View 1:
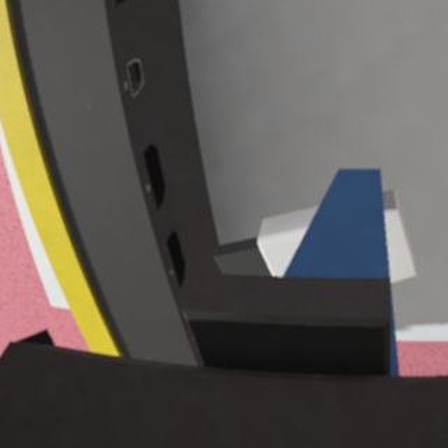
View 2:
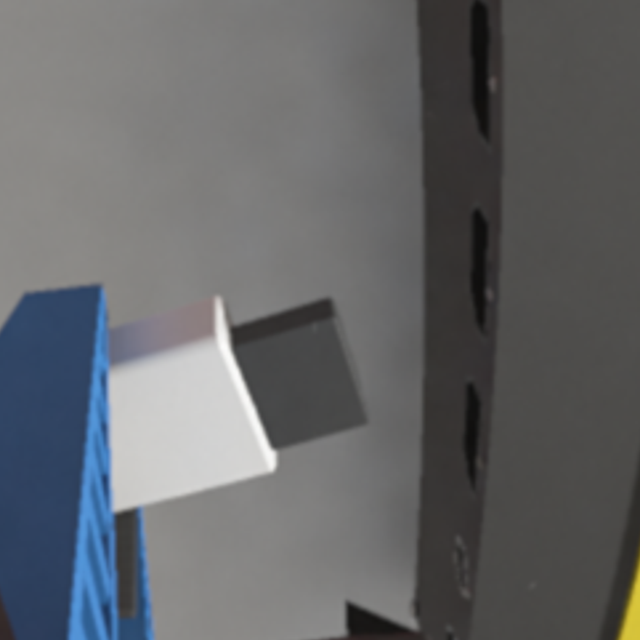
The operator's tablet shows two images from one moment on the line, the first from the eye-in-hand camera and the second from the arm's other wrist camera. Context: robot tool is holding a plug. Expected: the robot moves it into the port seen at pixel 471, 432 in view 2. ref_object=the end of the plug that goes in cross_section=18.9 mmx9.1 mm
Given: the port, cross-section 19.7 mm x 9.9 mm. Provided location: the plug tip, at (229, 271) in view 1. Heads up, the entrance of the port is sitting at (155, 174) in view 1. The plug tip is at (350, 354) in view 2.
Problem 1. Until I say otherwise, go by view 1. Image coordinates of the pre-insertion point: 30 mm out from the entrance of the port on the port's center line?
(249, 173)
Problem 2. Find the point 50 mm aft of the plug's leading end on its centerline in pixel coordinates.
(390, 236)
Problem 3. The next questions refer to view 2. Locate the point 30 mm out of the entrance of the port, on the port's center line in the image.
(296, 451)
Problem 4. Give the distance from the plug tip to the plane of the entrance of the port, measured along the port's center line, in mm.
22 mm
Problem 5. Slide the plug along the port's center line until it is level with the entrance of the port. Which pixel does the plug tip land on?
(498, 337)
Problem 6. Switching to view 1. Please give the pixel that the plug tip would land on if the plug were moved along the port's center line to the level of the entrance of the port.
(162, 270)
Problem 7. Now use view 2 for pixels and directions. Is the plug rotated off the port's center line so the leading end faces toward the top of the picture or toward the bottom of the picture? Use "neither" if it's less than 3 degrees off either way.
up
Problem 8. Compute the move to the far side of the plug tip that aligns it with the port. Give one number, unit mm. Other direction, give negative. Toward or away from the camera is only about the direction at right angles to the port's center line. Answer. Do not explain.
26
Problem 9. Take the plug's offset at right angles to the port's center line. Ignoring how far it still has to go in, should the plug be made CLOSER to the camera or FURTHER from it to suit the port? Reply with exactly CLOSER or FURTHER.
FURTHER
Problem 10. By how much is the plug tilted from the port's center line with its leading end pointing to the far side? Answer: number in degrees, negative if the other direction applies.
-8.9
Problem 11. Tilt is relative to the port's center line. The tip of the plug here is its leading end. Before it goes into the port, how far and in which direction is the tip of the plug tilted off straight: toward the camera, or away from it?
8.9° toward the camera
